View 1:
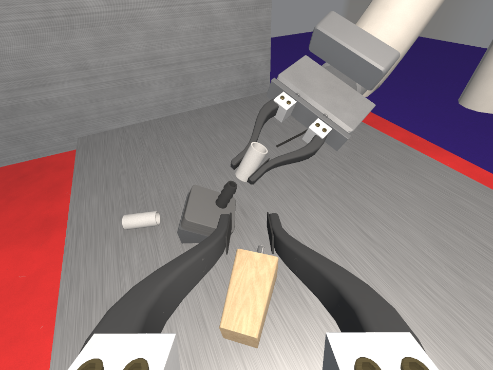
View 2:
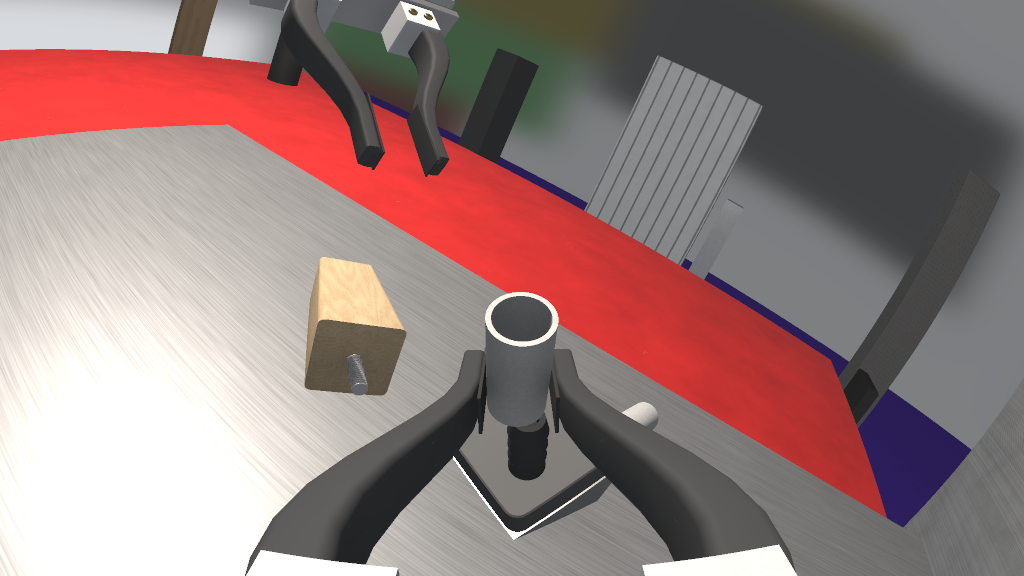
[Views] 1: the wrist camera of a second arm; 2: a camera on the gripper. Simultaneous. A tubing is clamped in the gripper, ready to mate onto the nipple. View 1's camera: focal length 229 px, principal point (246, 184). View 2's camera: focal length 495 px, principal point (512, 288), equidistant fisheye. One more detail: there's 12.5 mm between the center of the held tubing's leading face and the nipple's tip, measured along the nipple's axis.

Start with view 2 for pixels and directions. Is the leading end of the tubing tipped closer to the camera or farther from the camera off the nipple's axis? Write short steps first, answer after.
Leading end at (516, 401)
30 mm back along its center line: (521, 323)
If it were straight, that would be at (516, 320)
The difference has a component of 3.5 px closer to the camera
At about 3.45 px/mm, that's 3.5 / 3.45 = 1.0 mm
Its rear end leans asin(1.0 / 30) = 2° that way, so its leading end points farther from the camera
=> farther
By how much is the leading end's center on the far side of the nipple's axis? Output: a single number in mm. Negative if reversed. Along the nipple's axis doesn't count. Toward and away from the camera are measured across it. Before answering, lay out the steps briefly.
View 2: leading end at (516, 401), nipple at (528, 417)
View 1: leading end at (242, 176), nipple at (232, 184)
Let g be the gap along the axis, d the offset away from view 2's camera, and s the offset to the right in view 2
s ≈ -3.3 mm
In view 2 it looks 3.9 mm out along the axis: 0.54 g + 0.84 d + 0.02 s = 3.9
In view 1 it looks 11.0 mm out along the axis: 0.77 g - 0.6 d + 0.21 s = 11.0
Solving: g = 12.6 mm, d = -3.4 mm
=> -3.4
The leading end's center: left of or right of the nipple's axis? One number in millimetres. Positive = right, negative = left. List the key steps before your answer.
Leading end at (516, 401), nipple at (528, 417)
Gap along the axis ≈ 12.5 mm
Pushed straight on, it lands at (516, 427)
Its miss has a component of 12.0 px left
Scale that way ≈ 3.62 px/mm
Offset = 12.0 / 3.62 = 3.3 mm
=> -3.3
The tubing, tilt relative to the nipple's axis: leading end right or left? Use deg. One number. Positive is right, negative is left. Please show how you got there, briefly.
Leading end at (516, 401)
30 mm back along its center line: (521, 323)
If it were straight, that would be at (516, 320)
The difference has a component of 4.7 px right
At about 4.79 px/mm, that's 4.7 / 4.79 = 1.0 mm
Its rear end leans asin(1.0 / 30) = 2° that way, so its leading end points left
=> -2
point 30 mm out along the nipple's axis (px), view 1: (246, 160)
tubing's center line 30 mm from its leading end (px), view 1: (258, 149)
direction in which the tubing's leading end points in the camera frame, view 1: [-0.42, 0.70, 0.58]
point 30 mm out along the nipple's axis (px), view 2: (531, 347)
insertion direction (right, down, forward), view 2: [0.00, 0.74, 0.67]
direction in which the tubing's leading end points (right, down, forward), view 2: [-0.03, 0.72, 0.70]
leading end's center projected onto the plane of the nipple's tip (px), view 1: (237, 185)
